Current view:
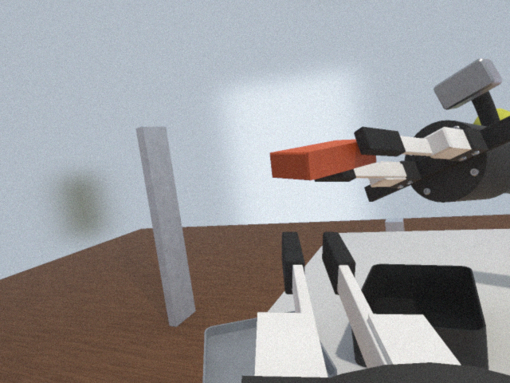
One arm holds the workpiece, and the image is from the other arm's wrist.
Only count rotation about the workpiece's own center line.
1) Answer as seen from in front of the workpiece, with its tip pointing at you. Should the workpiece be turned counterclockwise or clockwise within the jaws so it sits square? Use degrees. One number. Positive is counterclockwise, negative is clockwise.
+26
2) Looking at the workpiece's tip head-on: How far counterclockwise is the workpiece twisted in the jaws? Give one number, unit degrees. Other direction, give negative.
-26
